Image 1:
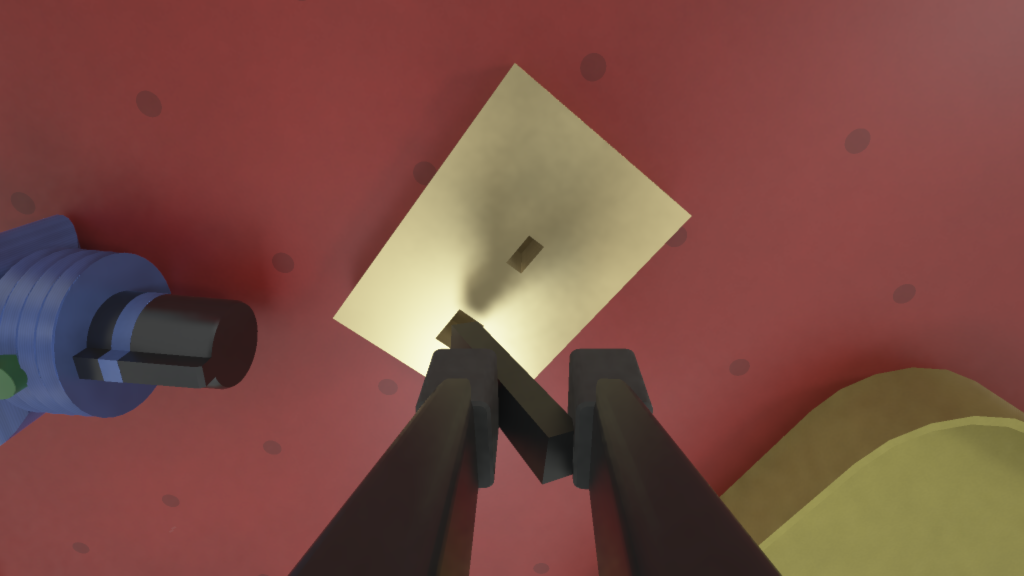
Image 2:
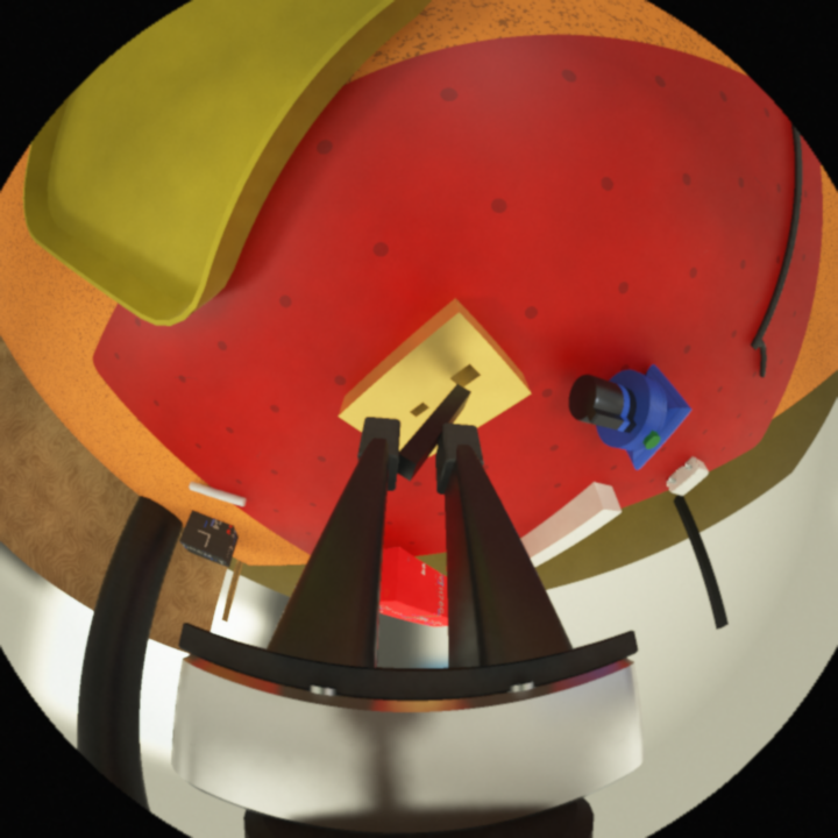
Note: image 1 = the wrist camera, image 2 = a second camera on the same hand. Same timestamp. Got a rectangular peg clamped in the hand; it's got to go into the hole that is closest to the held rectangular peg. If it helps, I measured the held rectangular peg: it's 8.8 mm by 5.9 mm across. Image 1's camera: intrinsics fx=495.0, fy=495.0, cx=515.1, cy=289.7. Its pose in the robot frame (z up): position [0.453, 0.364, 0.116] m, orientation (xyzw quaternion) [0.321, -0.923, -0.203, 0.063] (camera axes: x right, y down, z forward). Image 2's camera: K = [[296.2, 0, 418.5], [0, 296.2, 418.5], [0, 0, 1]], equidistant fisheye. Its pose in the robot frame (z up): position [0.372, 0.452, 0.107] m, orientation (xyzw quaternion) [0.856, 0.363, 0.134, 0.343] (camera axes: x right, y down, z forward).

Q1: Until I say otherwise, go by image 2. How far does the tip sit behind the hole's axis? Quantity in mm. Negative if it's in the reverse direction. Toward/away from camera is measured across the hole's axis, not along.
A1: 1.9
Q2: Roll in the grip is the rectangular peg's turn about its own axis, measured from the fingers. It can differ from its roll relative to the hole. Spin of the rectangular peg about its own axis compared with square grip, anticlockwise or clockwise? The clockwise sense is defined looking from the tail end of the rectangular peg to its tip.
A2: Clockwise
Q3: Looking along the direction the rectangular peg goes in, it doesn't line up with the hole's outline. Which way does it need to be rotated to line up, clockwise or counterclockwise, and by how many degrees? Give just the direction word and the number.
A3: clockwise 32.3
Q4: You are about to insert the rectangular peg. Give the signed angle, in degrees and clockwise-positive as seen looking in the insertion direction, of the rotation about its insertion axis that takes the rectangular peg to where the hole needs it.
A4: +32.3°
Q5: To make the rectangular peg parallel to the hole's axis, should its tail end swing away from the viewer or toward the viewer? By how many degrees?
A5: Away, 10.4 degrees
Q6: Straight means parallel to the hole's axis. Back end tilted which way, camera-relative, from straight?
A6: Toward the camera.
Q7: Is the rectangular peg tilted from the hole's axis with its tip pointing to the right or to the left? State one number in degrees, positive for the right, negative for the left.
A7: 26.8
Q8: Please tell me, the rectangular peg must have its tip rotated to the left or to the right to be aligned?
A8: To the left.
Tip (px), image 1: (463, 341)
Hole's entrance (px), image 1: (459, 332)
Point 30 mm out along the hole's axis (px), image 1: (440, 414)
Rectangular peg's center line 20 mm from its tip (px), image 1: (505, 390)
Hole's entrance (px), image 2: (465, 376)
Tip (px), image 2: (460, 396)
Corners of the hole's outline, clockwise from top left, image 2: (449, 378), (469, 363), (481, 375), (461, 389)
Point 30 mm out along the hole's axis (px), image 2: (474, 433)
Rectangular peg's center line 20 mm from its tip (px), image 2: (435, 428)
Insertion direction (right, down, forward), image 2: [0.02, -0.69, 0.73]
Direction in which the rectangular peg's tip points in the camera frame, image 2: [0.49, -0.55, 0.67]
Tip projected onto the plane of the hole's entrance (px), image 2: (458, 381)
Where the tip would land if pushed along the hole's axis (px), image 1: (468, 321)
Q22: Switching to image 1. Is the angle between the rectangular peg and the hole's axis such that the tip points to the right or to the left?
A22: Left
